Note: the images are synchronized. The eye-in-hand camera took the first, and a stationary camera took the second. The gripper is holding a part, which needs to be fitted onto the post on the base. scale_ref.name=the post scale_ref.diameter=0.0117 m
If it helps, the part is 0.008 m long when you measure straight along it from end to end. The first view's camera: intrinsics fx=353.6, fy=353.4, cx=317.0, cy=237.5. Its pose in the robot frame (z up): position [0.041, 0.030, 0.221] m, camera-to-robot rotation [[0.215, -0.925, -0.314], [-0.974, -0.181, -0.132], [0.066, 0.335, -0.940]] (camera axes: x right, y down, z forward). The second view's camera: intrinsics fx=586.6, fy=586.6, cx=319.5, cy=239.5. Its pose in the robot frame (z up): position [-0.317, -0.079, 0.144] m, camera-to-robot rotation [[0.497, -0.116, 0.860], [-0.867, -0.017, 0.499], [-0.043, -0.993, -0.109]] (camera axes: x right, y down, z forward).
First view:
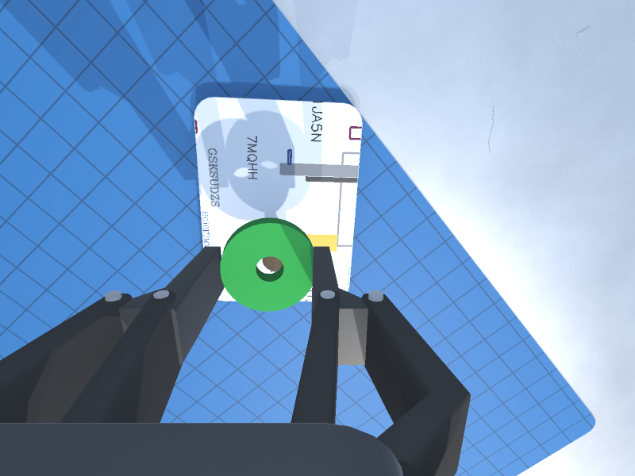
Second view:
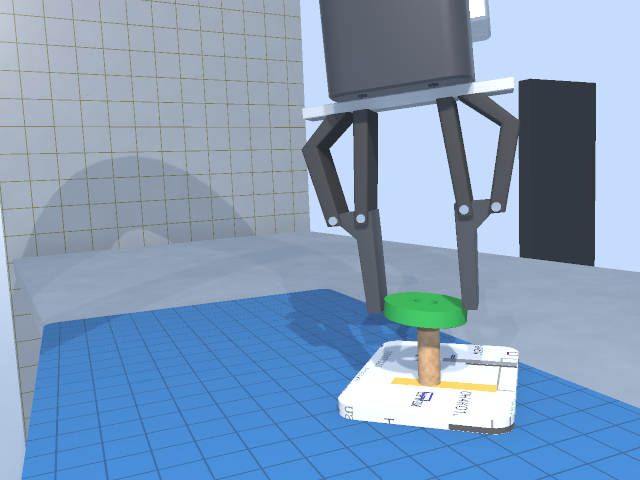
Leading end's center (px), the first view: (269, 261)
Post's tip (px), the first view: (274, 260)
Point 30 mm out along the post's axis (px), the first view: (270, 288)
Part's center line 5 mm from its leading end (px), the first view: (269, 266)
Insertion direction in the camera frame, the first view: [-0.07, -0.33, 0.94]
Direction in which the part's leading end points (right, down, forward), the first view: [-0.15, -0.33, 0.93]
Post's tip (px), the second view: (428, 328)
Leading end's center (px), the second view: (424, 317)
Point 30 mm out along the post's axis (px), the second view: (426, 272)
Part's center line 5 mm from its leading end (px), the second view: (425, 307)
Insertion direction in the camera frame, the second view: [0.04, 0.99, 0.11]
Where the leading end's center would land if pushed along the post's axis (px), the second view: (425, 327)
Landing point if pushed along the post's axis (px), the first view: (270, 256)

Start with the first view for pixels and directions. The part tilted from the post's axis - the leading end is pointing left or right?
Left

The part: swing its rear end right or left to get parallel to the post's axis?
Left

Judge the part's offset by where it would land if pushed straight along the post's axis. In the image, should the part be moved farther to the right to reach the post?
Yes

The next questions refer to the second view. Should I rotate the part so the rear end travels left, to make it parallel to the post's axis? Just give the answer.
Yes

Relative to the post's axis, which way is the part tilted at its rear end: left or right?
Right
